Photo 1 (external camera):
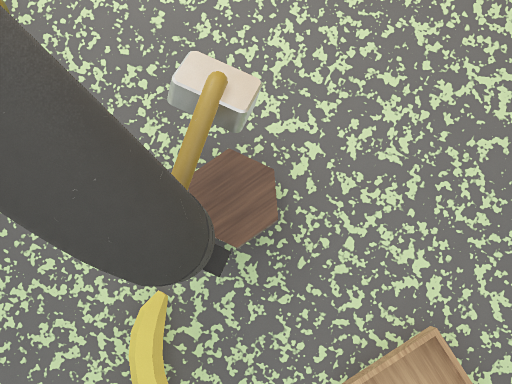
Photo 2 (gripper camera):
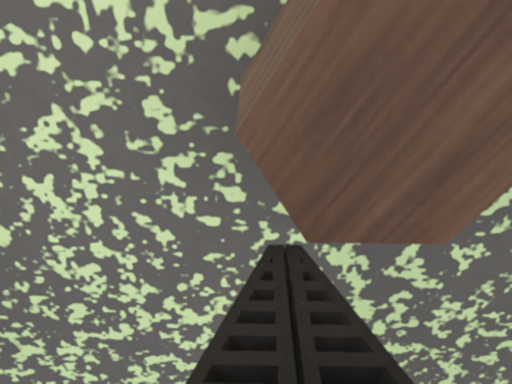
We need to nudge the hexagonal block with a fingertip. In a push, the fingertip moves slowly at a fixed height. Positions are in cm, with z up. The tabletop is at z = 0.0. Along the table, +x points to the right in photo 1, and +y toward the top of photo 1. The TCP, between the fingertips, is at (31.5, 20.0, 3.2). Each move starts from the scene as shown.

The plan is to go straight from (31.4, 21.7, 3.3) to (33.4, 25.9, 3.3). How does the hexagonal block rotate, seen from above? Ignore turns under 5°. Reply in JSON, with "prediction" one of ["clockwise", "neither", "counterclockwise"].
{"prediction": "clockwise"}

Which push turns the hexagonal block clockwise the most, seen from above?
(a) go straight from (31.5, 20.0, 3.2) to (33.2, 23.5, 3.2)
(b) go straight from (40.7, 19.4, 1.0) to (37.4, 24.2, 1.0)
(a)

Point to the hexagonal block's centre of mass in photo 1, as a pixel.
(233, 199)
